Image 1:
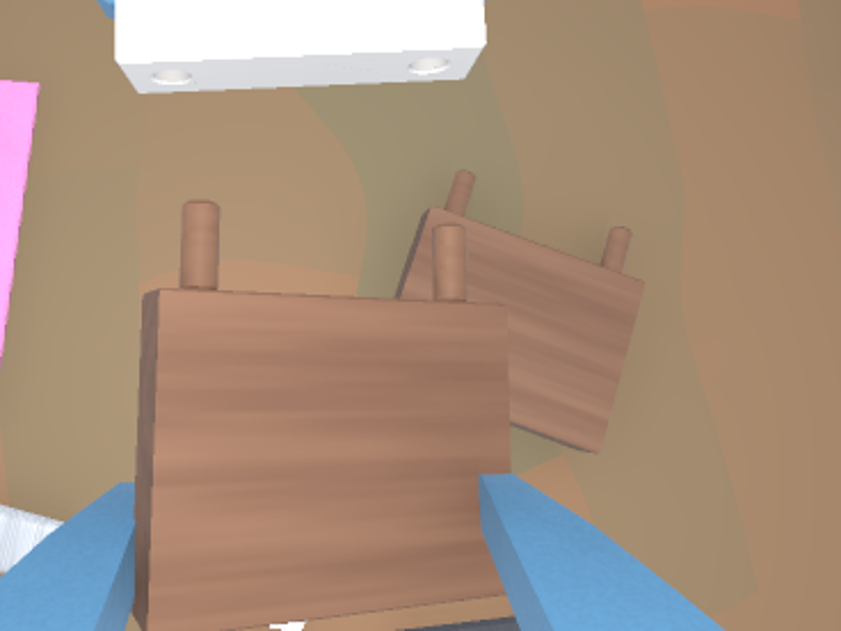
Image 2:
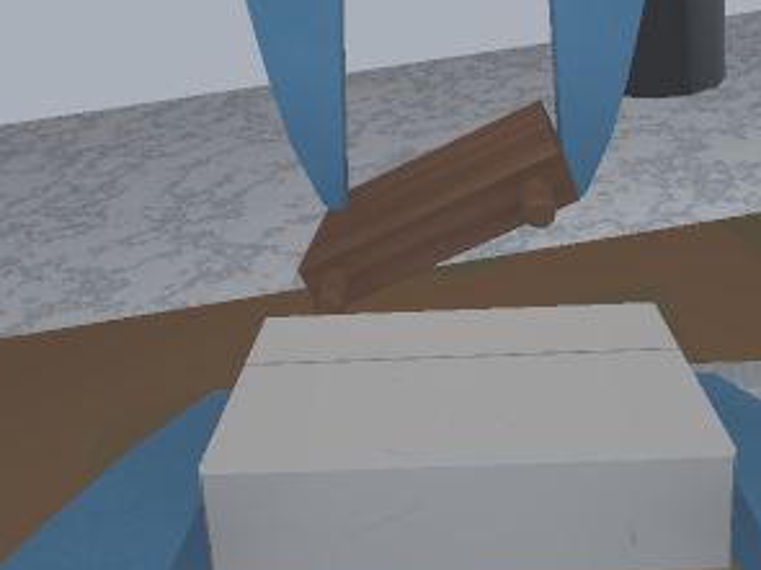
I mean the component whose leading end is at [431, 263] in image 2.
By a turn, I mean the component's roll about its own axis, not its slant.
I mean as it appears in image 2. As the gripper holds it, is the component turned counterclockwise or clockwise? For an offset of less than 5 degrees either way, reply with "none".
Counterclockwise

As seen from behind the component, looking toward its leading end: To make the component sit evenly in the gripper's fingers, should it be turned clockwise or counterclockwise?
Counterclockwise

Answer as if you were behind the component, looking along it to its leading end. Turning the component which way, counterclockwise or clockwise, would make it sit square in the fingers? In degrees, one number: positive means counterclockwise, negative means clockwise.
24.5

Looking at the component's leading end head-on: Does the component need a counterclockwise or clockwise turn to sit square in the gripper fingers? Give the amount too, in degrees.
Clockwise, 24.5 degrees
